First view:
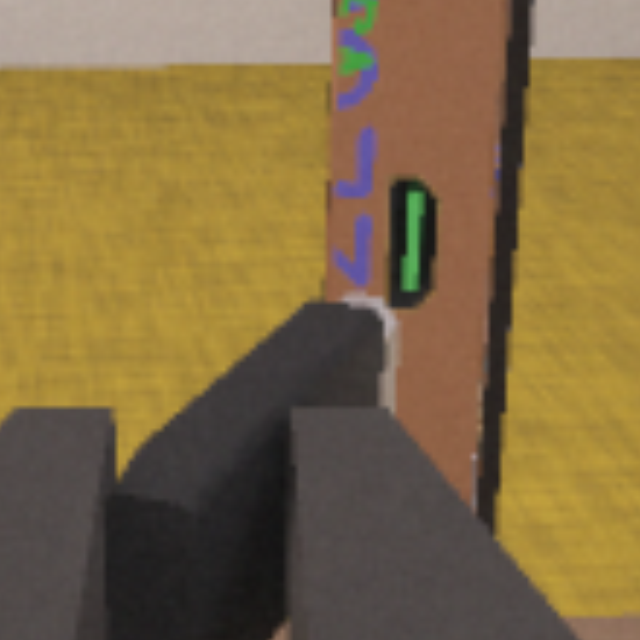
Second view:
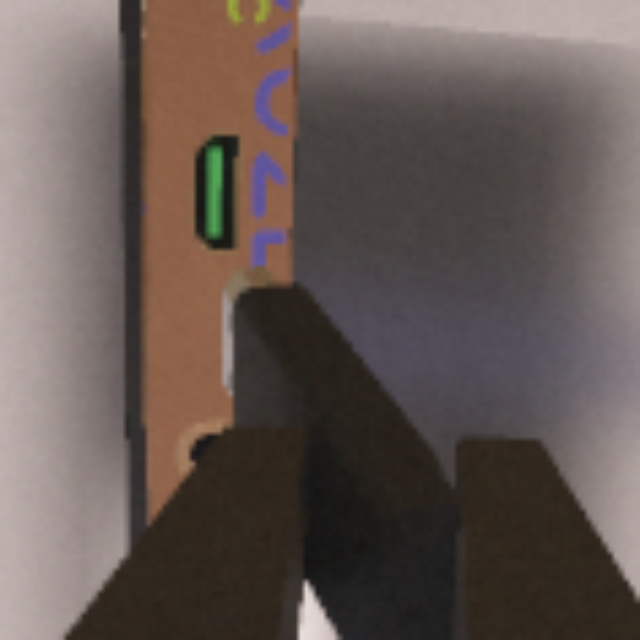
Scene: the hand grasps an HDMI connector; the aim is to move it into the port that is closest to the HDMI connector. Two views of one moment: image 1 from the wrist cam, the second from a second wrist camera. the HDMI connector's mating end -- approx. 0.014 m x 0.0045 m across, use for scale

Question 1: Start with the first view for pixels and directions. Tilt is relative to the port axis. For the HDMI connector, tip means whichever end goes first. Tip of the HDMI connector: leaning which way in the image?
Right
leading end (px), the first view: (372, 371)
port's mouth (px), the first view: (412, 244)
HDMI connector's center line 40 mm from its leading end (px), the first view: (197, 558)
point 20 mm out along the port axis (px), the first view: (394, 302)
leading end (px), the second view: (242, 331)
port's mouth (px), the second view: (215, 194)
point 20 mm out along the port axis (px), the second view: (227, 257)
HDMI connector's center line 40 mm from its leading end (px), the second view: (381, 540)
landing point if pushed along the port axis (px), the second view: (216, 194)
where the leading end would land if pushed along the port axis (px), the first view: (410, 243)
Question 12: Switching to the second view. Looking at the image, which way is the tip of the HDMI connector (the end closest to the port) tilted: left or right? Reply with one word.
left
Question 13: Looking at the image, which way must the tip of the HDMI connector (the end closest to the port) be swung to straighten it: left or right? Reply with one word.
right
